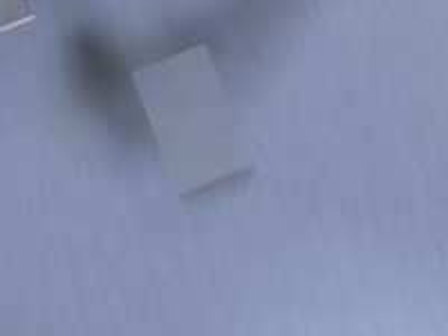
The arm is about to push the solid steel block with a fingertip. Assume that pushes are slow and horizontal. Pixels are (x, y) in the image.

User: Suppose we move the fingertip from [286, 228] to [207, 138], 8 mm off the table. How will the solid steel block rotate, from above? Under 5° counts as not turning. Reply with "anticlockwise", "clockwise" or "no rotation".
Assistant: no rotation
